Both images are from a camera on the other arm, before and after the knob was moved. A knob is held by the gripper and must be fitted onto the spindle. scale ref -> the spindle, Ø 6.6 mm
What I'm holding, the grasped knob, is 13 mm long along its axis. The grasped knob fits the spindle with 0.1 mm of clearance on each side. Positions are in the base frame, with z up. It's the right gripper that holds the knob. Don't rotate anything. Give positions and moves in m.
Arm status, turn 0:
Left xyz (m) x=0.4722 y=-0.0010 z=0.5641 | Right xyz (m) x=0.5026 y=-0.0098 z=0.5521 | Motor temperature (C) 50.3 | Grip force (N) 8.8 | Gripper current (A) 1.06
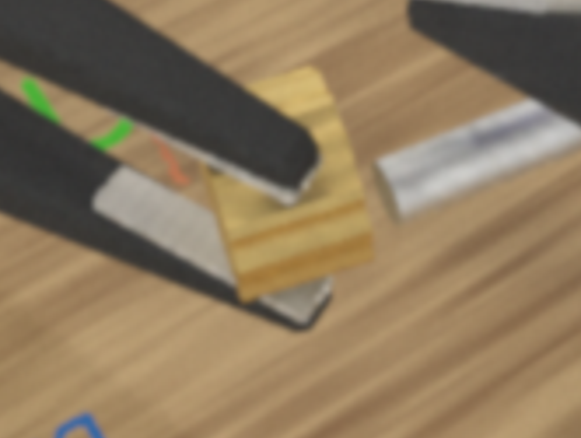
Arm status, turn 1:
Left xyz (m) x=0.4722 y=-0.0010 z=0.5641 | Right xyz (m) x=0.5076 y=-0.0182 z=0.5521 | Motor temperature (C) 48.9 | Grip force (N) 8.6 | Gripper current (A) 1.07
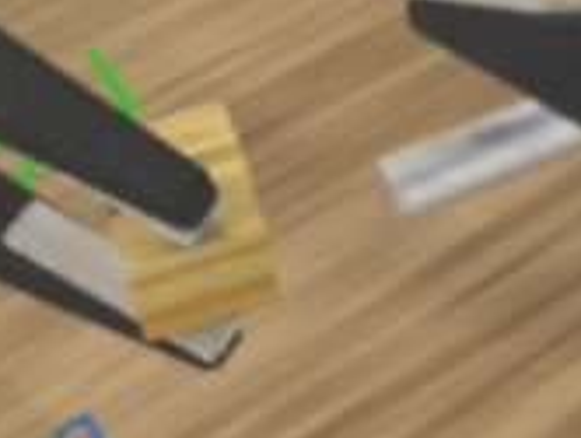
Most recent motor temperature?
48.9 C
